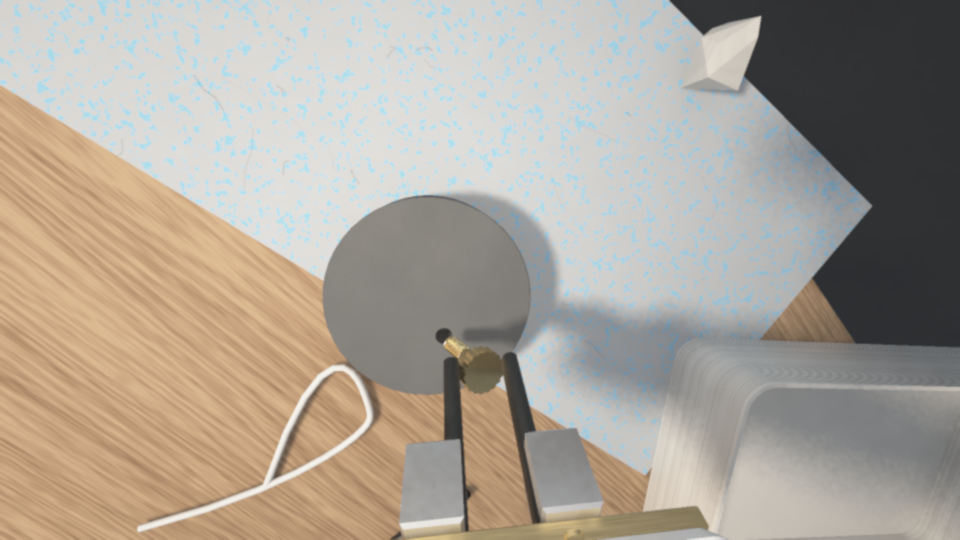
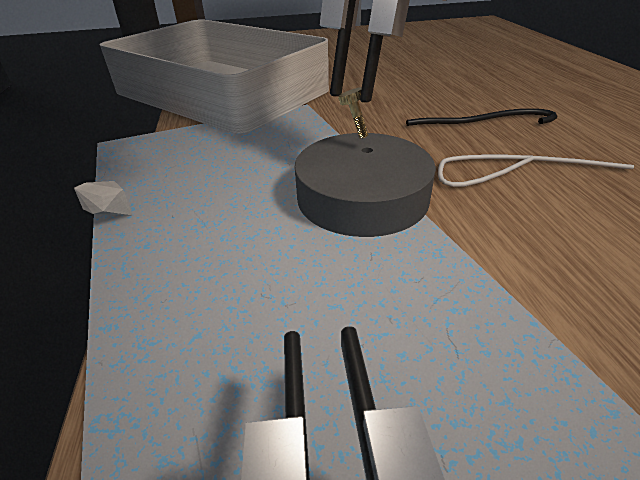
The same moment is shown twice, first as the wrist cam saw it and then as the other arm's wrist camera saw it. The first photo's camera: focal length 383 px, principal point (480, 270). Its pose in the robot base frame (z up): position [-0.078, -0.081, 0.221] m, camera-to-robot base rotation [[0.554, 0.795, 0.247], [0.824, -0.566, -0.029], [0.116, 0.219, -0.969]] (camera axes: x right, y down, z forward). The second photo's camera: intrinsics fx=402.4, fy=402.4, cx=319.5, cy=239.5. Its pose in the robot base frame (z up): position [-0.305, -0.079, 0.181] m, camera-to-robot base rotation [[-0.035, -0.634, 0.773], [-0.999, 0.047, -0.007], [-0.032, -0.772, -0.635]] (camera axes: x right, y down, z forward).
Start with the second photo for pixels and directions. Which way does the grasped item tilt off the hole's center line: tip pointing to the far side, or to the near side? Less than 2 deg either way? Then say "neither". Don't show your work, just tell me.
near side
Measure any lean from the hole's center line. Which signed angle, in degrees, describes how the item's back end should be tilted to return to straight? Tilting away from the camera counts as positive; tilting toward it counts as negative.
-9°
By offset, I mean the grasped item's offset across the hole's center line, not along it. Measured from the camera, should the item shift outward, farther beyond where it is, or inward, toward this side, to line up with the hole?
Inward
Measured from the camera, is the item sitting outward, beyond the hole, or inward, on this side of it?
Outward
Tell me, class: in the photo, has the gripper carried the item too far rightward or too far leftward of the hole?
It has carried it too far leftward.
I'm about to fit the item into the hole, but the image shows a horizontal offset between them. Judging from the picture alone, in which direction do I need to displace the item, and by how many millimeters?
Right, 3.1 mm.
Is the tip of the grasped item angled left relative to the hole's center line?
no
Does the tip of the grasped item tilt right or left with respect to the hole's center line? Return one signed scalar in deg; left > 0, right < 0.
-19
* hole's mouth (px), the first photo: (444, 336)
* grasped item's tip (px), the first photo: (451, 343)
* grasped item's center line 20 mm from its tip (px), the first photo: (468, 359)
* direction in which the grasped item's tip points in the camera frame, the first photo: [-0.46, -0.18, 0.87]
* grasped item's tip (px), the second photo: (363, 136)
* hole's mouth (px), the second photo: (367, 150)
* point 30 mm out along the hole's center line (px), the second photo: (368, 113)
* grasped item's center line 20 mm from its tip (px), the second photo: (356, 112)
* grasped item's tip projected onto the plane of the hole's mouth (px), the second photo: (363, 149)
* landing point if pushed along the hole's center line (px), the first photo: (450, 335)
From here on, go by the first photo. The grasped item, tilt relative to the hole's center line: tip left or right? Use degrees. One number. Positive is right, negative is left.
-21
